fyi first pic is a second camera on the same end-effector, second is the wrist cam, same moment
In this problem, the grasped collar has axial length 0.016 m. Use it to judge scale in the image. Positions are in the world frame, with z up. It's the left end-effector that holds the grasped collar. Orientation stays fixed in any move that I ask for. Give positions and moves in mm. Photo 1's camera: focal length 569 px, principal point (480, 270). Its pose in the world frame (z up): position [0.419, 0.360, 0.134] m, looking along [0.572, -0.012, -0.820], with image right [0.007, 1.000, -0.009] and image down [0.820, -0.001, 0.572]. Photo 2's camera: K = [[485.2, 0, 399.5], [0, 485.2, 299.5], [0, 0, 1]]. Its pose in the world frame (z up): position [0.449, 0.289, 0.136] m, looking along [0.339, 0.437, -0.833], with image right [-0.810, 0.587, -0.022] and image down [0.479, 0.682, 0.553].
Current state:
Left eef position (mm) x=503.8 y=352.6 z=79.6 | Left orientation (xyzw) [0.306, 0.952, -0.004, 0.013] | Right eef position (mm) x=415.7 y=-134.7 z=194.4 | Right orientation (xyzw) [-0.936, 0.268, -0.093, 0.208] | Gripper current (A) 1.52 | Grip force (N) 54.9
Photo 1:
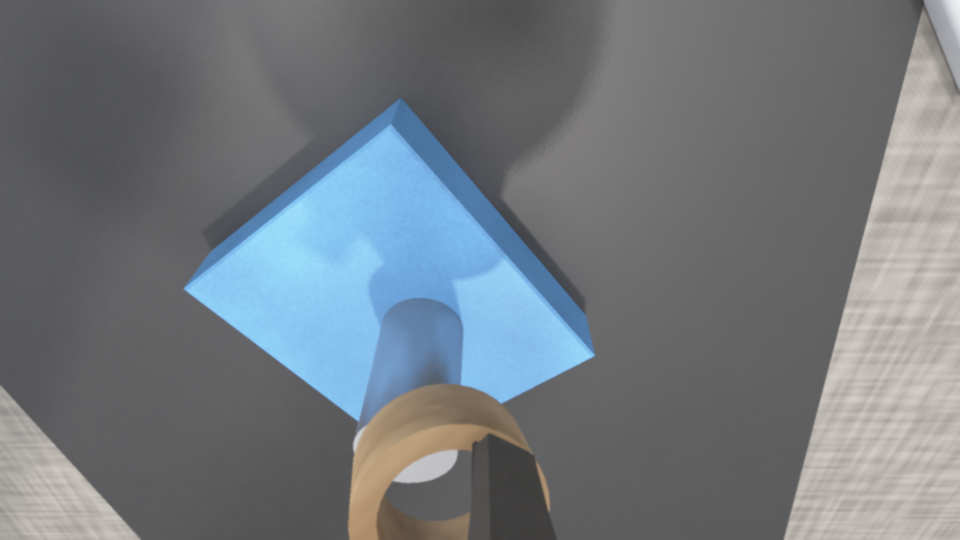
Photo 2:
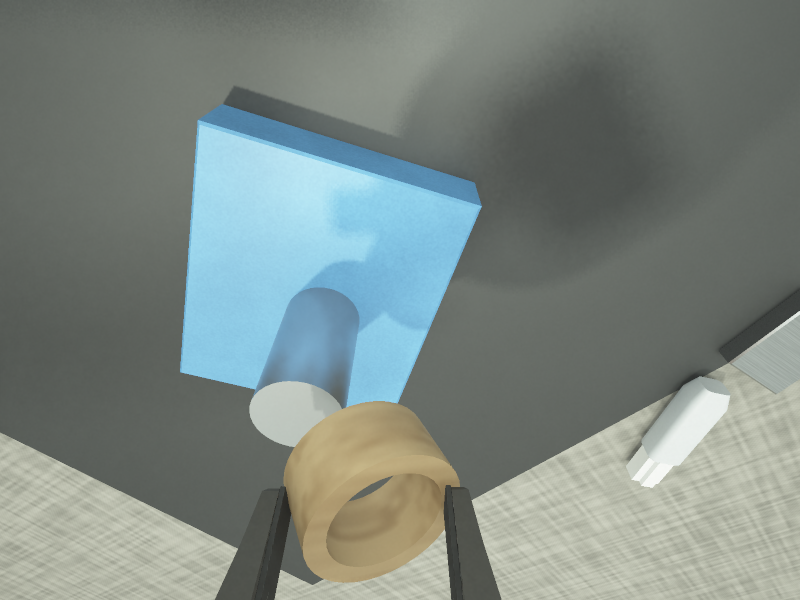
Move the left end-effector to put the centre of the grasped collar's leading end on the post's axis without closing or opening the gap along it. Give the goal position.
x=516.2 y=343.7 z=79.6
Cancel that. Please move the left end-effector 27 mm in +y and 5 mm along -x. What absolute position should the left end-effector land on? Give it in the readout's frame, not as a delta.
x=498.8 y=379.6 z=79.6
